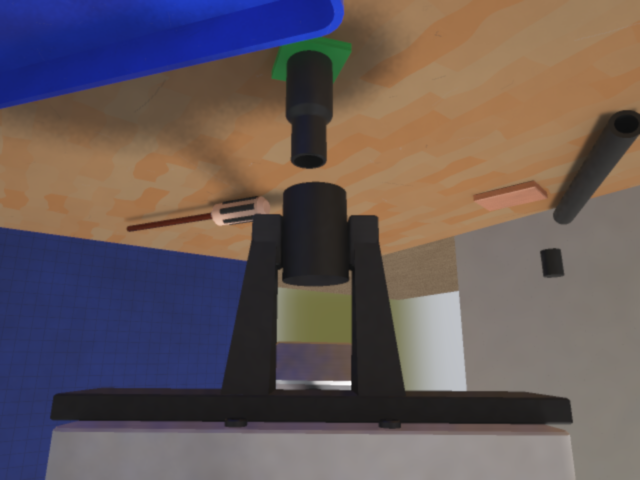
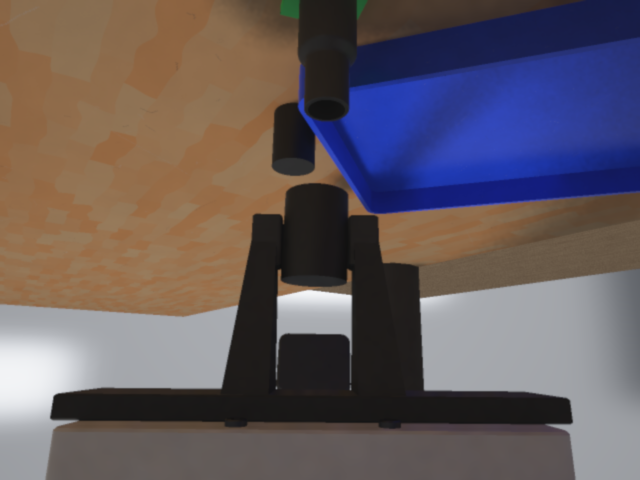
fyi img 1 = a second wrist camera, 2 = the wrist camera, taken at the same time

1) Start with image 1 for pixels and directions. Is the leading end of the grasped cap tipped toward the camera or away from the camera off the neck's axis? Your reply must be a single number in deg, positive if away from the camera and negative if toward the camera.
0
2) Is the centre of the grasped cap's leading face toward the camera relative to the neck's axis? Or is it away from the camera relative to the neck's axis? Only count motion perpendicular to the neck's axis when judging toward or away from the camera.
toward
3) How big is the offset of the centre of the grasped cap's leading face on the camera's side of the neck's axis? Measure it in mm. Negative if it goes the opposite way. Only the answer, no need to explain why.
16.7
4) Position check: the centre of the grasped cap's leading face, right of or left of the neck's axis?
right
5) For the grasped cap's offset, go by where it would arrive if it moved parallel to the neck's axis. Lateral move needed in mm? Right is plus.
-2.0 mm
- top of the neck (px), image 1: [308, 161]
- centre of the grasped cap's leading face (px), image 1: [314, 193]
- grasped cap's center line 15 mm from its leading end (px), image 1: [315, 242]
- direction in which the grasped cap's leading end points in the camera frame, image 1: [-0.01, -0.97, 0.26]
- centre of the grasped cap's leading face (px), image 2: [317, 194]
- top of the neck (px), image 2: [326, 110]
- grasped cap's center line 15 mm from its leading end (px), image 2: [315, 243]
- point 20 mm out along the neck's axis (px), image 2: [325, 178]
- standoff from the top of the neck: 18.0 mm
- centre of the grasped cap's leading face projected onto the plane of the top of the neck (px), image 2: [318, 139]
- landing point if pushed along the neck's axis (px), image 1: [315, 138]
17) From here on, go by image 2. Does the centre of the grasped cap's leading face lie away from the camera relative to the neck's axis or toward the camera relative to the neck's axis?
away
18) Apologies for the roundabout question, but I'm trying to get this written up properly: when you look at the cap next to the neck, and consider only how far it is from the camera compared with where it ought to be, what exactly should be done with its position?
Move it closer to the camera
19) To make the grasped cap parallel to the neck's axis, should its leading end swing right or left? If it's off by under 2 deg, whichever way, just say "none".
none
